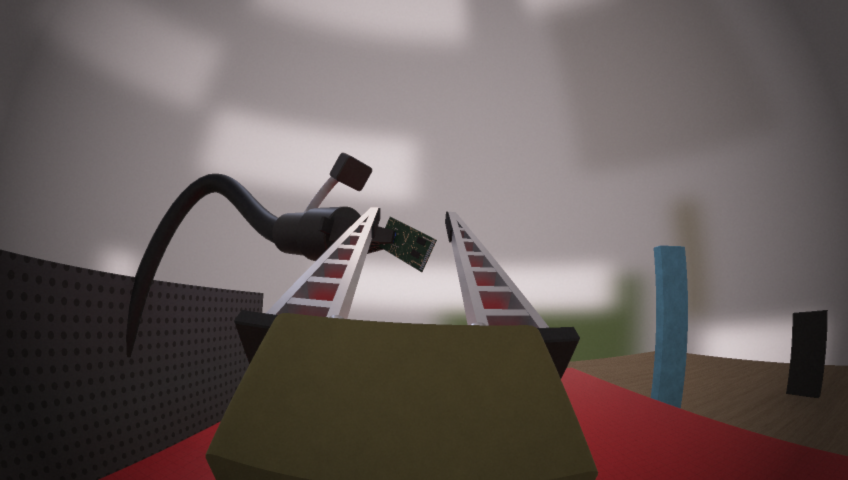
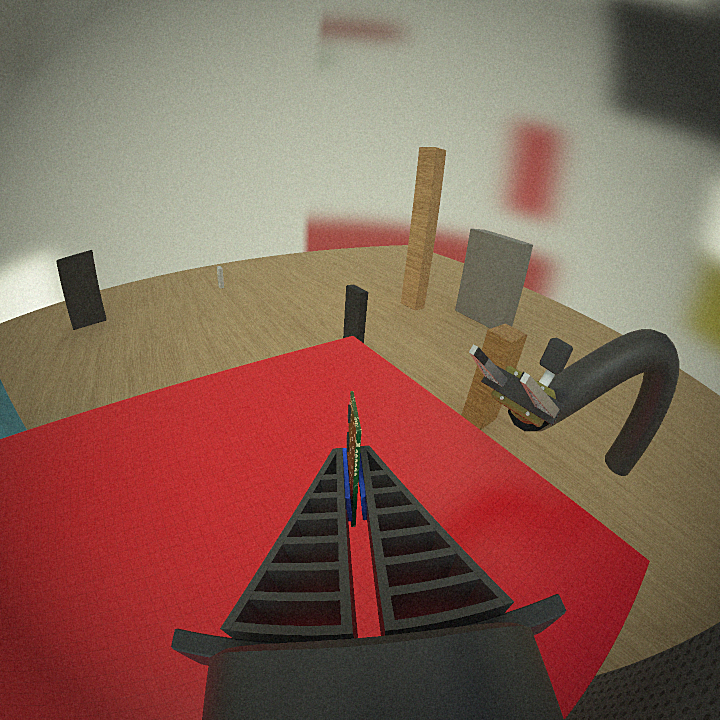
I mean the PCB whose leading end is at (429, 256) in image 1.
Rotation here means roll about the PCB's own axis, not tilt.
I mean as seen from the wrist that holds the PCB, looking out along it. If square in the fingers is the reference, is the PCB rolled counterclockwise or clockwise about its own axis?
clockwise
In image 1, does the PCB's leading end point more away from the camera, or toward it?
toward
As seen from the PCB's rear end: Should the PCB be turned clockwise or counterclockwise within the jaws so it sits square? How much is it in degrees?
counterclockwise, 7°
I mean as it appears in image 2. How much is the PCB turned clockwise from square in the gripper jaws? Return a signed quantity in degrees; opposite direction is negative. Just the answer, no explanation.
7
